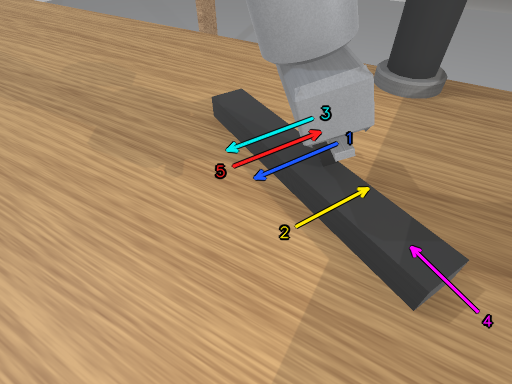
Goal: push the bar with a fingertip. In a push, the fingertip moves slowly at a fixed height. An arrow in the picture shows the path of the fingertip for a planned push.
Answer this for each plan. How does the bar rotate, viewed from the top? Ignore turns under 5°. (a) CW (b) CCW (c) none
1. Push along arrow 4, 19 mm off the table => c
